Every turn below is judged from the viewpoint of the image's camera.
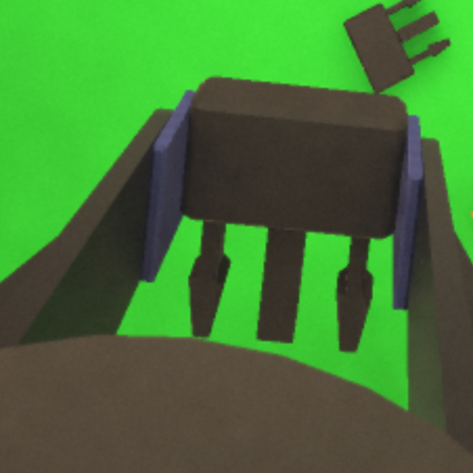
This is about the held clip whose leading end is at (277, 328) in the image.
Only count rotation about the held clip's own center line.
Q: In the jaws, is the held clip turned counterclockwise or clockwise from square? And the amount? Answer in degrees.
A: 1° counterclockwise
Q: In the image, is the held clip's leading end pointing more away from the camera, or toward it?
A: away
